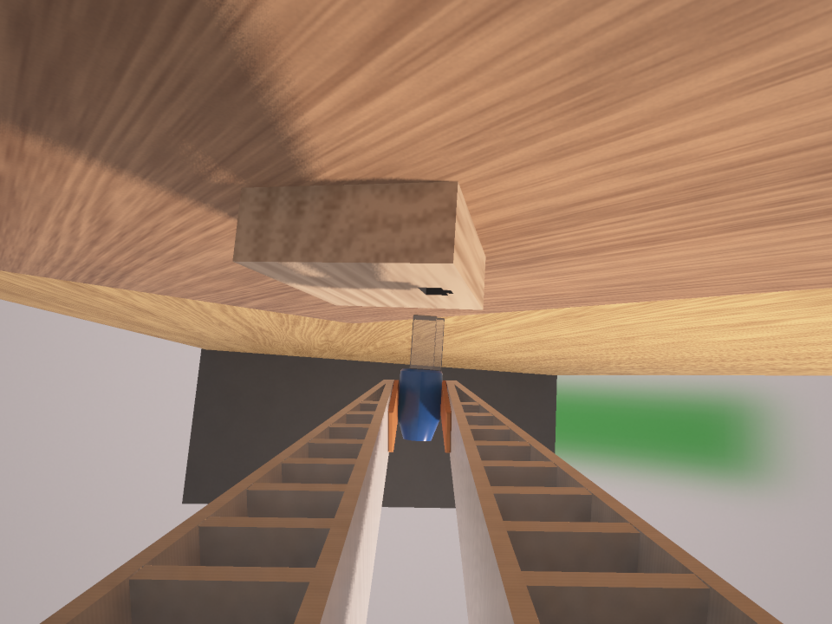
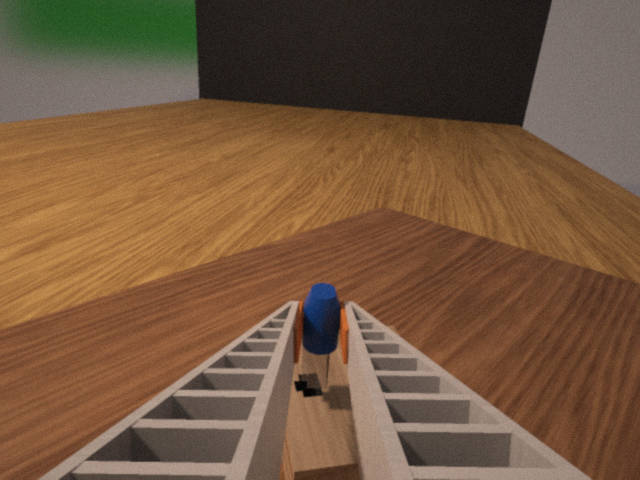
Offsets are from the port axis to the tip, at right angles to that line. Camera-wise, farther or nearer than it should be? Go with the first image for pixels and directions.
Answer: Nearer

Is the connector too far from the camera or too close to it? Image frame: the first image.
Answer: Too close to the camera, by 6.6 mm.

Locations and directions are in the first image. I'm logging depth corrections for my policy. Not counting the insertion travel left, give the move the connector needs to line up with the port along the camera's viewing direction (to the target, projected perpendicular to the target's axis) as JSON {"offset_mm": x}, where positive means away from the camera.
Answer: {"offset_mm": 6.6}

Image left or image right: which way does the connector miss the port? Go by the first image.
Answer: Image left

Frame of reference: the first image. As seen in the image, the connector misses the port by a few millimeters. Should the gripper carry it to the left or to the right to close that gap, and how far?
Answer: To the right, 1.9 mm

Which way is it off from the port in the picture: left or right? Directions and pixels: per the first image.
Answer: Left
